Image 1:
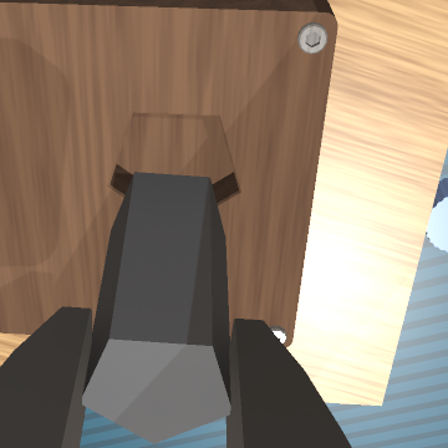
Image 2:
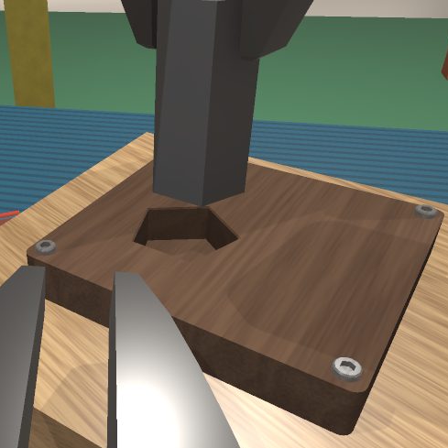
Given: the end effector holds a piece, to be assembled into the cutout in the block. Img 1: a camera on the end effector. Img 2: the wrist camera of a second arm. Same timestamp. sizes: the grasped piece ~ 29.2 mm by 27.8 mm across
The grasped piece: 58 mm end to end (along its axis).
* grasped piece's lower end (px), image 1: (169, 218)
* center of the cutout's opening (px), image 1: (174, 169)
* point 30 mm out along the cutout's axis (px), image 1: (165, 227)
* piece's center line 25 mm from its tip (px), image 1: (165, 280)
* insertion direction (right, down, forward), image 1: [0.07, -0.57, 0.82]
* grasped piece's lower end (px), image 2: (196, 186)
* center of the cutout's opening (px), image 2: (183, 229)
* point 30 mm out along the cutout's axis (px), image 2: (188, 146)
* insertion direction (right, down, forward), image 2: [0.04, 0.83, 0.56]
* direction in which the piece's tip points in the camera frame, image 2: [0.03, 0.87, 0.50]
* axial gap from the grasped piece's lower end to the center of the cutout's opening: 13 mm
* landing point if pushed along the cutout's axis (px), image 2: (194, 220)
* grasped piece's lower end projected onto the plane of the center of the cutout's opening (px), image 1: (173, 193)
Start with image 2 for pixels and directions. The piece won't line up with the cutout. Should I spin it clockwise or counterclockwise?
Spin it 3° counterclockwise.
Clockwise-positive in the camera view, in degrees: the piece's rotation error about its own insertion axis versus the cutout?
3°
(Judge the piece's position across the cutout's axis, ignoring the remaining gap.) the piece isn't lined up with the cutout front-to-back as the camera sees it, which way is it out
back, away from the camera
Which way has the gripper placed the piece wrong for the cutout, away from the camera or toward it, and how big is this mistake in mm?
Away from the camera, 6 mm.
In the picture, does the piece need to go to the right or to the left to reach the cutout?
It needs to go to the left.
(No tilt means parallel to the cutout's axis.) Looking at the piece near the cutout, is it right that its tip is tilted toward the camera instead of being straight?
Yes
